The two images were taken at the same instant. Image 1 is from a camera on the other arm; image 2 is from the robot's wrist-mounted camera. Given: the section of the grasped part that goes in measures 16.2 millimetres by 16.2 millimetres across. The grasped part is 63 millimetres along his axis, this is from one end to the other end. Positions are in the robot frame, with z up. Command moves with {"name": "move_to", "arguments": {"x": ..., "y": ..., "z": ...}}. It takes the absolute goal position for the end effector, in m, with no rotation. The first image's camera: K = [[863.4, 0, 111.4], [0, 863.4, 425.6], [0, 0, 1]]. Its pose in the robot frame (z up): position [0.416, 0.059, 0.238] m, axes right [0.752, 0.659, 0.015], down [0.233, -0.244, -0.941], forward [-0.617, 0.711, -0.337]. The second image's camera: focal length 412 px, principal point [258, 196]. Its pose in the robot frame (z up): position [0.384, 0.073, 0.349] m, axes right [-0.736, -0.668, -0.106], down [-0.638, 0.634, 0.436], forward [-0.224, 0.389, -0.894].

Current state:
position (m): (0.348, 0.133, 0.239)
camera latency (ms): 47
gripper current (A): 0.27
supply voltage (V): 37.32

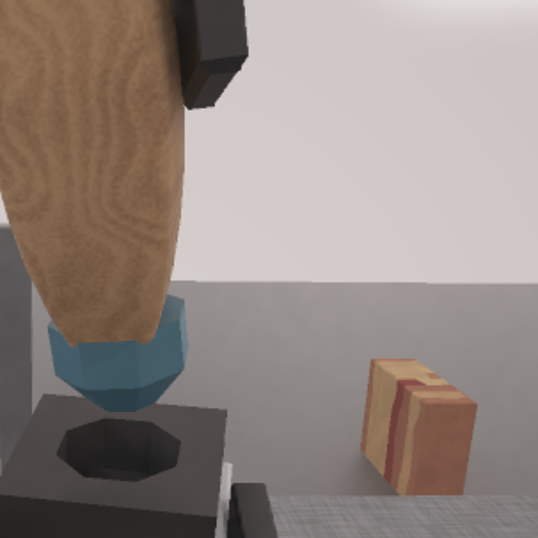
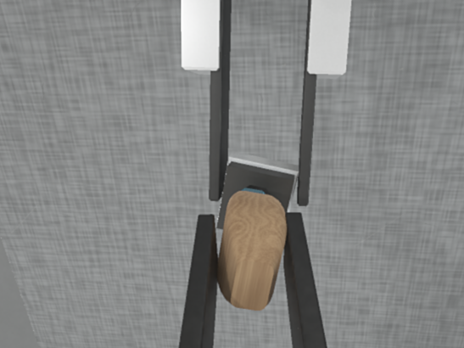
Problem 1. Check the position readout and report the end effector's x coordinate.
0.348 m
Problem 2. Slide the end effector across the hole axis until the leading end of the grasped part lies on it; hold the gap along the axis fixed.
{"name": "move_to", "arguments": {"x": 0.345, "y": 0.135, "z": 0.239}}
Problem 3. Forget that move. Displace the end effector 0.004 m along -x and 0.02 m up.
{"name": "move_to", "arguments": {"x": 0.344, "y": 0.133, "z": 0.259}}
